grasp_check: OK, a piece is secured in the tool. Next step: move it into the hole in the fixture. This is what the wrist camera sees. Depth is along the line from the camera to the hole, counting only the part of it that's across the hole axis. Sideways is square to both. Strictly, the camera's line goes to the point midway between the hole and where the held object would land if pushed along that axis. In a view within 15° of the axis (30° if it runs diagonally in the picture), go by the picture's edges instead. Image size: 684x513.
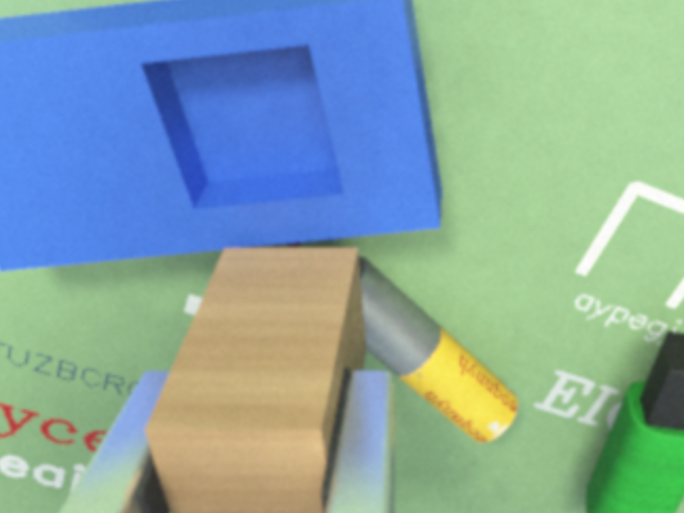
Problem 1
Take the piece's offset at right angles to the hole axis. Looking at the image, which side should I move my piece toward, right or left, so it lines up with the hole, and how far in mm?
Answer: Left, 18.5 mm
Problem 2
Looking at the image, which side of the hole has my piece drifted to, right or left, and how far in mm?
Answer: Right, 18.5 mm
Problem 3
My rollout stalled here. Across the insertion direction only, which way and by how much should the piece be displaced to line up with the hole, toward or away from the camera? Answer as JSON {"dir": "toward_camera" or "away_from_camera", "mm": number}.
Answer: {"dir": "toward_camera", "mm": 28.9}
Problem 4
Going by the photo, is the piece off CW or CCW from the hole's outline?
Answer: It's off 7° CW.
